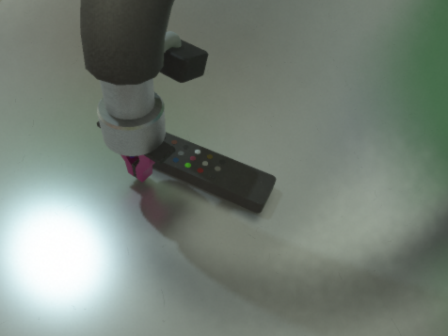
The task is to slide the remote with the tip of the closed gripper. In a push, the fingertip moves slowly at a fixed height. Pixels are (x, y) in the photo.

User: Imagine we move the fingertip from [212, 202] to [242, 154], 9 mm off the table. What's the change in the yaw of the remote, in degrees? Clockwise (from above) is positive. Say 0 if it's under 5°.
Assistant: -45
